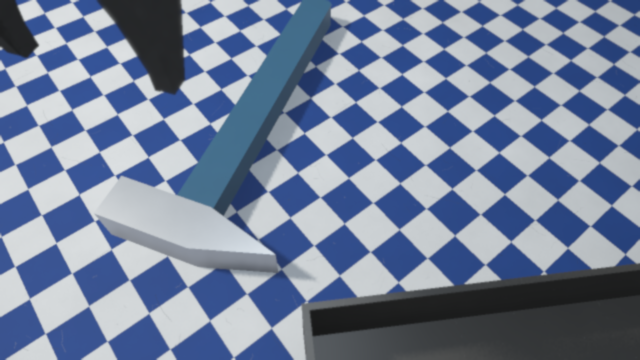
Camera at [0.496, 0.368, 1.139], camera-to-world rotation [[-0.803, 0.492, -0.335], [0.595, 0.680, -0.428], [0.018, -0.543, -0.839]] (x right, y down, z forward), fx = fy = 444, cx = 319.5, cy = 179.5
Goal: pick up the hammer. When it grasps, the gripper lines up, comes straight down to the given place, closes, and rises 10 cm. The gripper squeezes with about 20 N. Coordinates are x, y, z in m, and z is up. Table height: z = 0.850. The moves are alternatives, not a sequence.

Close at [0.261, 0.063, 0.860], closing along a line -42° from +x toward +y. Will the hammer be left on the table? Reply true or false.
true

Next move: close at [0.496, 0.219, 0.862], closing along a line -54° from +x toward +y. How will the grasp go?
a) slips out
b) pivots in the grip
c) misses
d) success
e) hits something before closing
e
